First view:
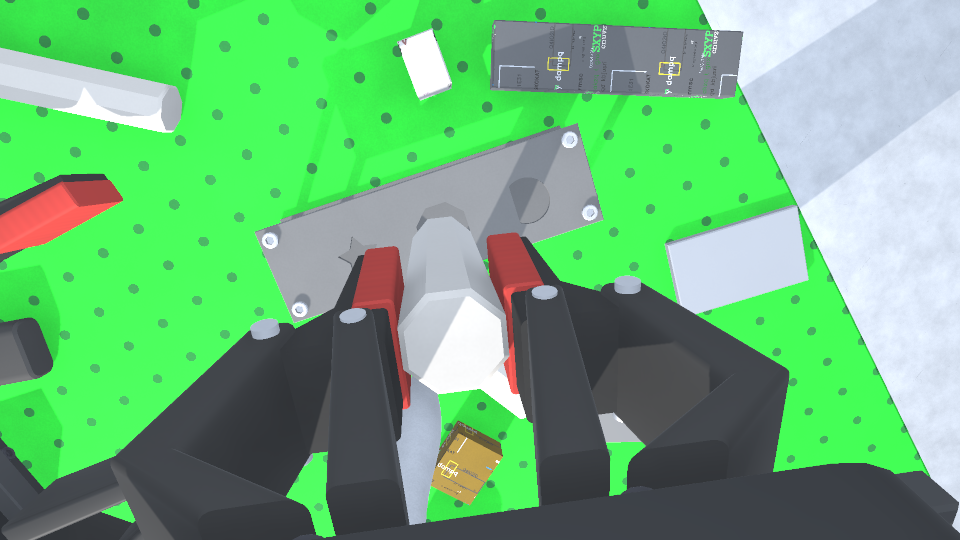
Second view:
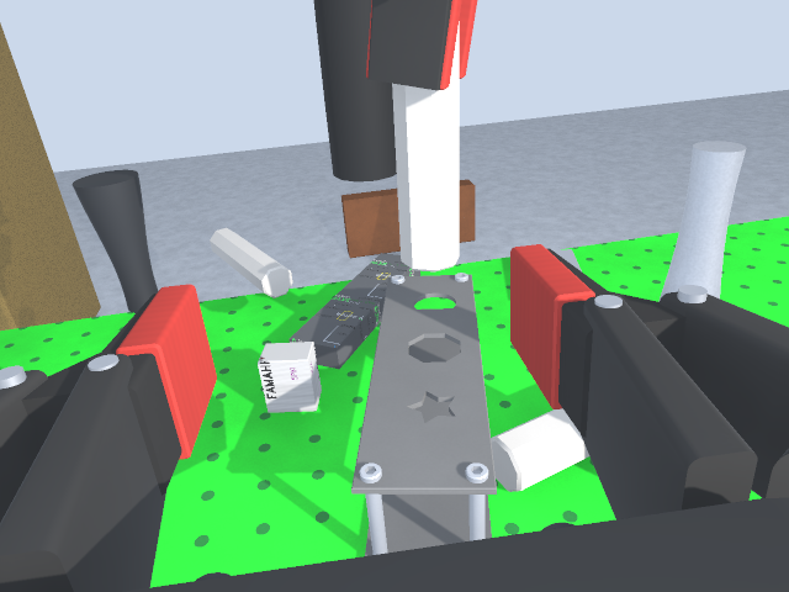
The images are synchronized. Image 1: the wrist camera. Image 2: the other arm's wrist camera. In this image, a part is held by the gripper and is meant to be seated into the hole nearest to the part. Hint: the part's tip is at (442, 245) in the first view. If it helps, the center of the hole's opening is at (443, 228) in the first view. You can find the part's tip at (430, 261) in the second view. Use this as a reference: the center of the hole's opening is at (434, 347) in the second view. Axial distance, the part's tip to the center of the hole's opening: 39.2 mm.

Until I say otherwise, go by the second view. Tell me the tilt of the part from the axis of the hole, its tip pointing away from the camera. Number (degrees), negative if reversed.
-1
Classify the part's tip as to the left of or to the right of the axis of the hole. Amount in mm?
0.0 mm
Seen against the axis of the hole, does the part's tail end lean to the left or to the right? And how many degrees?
1° right
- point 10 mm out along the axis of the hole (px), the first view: (443, 232)
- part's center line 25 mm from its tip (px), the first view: (444, 260)
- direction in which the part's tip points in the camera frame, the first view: [-0.09, -0.24, 0.97]
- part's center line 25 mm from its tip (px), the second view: (428, 198)
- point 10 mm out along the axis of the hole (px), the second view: (433, 326)
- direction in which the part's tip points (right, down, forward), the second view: [0.05, 0.89, 0.45]
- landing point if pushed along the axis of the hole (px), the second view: (434, 347)
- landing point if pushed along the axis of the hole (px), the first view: (443, 228)
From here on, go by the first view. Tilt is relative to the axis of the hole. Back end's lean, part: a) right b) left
a
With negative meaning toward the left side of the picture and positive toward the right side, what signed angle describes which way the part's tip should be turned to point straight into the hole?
+2°
